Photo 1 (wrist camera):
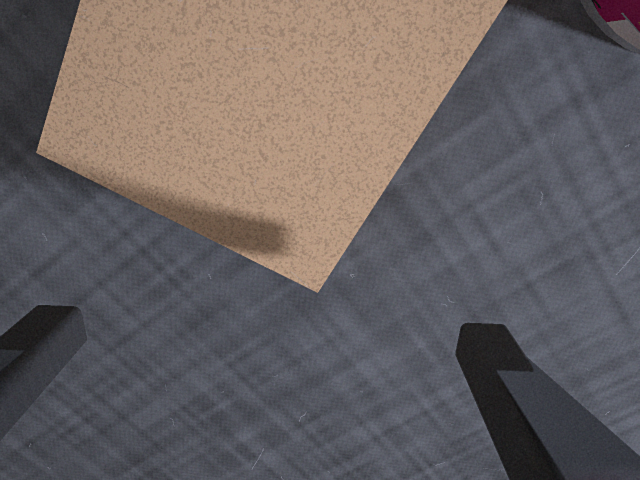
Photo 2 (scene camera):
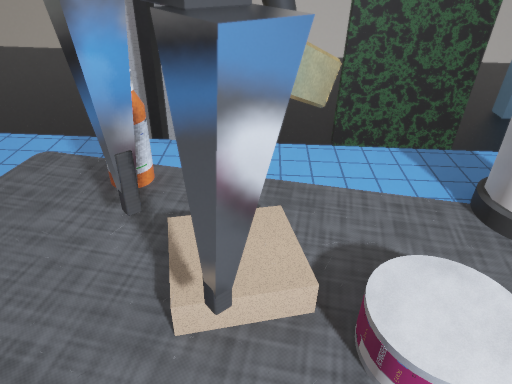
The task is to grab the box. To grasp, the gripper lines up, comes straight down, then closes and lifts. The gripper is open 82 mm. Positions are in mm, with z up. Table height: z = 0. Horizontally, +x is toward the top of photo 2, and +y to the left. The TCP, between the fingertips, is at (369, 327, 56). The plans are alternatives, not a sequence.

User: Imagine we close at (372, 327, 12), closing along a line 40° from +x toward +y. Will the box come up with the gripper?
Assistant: No

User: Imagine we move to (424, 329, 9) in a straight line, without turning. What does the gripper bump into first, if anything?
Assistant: The box
